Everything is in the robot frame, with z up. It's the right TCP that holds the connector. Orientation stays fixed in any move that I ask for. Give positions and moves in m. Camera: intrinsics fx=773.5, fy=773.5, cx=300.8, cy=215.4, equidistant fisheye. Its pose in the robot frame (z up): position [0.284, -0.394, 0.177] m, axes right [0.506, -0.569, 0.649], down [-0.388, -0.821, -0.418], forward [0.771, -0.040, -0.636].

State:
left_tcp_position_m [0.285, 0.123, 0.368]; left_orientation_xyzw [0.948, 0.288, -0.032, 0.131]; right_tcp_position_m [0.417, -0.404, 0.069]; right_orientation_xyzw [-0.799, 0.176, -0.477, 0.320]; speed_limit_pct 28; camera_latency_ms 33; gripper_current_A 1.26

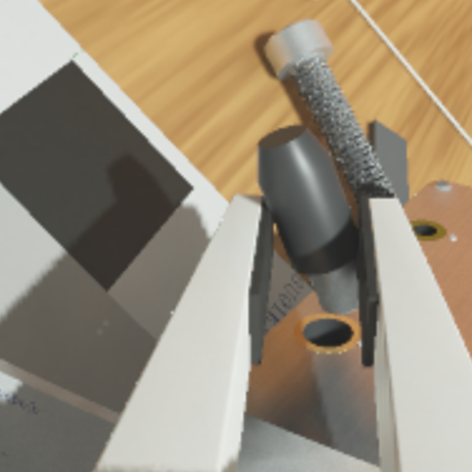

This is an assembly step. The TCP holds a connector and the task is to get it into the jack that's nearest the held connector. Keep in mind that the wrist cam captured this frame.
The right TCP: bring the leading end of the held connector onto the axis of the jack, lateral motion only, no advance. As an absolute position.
[0.415, -0.402, 0.067]
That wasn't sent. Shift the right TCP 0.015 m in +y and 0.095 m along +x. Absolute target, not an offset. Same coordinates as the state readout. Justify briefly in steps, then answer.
Now at [0.417, -0.404, 0.069]
Move by [0.095, 0.015, 0.000]
x: 0.417 + 0.095 = 0.512
y: -0.404 + 0.015 = -0.389
z: 0.069 + 0.000 = 0.069
=> [0.512, -0.389, 0.069]
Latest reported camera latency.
33 ms
